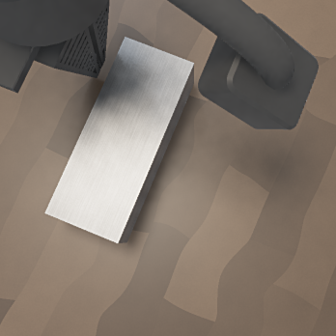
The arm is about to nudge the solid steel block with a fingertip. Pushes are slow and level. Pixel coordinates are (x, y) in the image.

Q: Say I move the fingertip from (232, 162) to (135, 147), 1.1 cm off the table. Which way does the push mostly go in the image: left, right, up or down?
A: left

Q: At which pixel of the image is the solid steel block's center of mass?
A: (126, 142)

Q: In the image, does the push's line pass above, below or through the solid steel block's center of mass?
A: Through it

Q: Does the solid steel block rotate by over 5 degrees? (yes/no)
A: no
